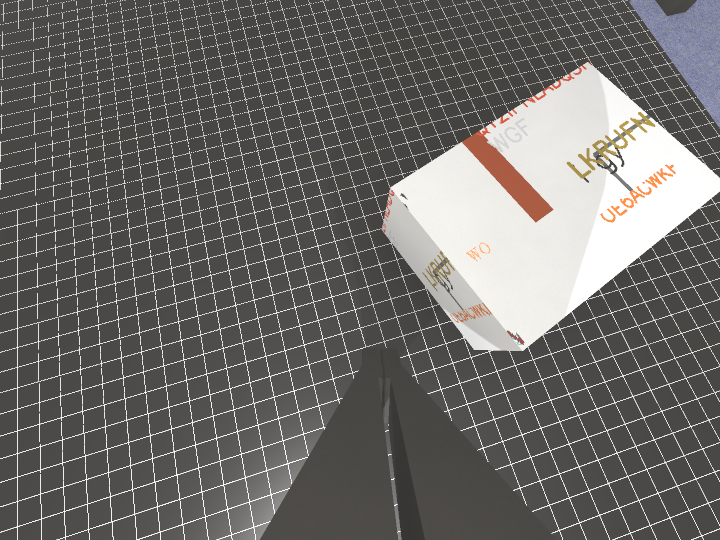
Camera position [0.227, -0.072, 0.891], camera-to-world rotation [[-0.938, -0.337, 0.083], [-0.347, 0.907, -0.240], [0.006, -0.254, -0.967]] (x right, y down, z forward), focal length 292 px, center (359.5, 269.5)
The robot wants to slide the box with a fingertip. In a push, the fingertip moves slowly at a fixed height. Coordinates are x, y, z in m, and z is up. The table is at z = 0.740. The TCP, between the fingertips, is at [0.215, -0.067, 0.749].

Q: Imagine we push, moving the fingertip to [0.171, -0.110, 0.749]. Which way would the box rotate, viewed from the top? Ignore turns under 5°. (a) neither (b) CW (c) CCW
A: c

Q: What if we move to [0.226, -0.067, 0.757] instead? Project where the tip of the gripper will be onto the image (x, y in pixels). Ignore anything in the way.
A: [356, 359]
